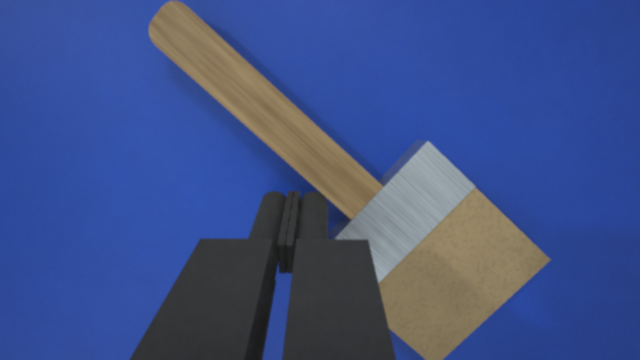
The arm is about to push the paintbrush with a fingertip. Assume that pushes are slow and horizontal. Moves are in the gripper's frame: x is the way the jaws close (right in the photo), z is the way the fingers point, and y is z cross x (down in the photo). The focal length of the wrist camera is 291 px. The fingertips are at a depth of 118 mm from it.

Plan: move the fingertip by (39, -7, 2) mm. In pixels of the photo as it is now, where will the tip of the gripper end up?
(391, 186)

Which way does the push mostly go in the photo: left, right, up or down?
right

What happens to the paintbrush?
It slides, and turns clockwise by about 20° (seen from above).
